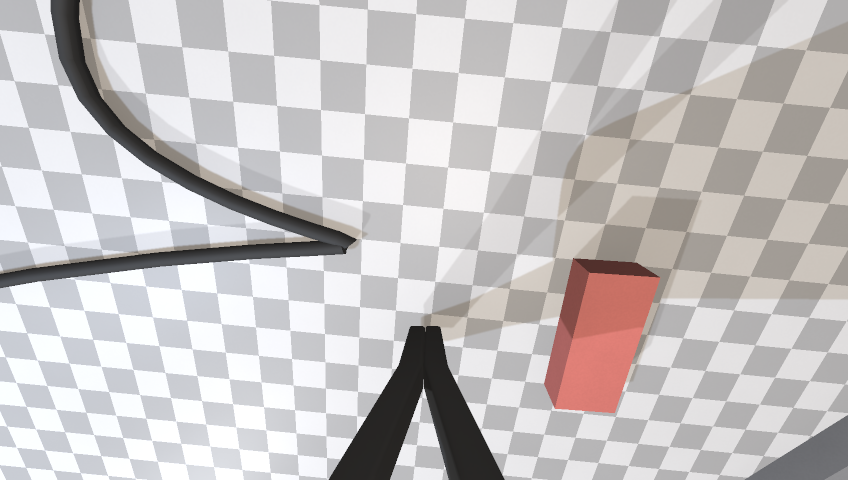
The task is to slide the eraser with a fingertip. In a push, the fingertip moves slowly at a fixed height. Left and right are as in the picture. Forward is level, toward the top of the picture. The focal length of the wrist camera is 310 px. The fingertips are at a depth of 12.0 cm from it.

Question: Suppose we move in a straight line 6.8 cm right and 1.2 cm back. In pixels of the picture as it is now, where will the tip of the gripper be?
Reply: [598, 367]

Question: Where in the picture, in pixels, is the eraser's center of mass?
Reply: [594, 337]

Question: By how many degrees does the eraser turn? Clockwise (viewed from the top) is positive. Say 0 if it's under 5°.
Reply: -41

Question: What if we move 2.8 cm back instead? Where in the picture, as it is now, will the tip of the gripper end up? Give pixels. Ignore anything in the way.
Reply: [425, 395]
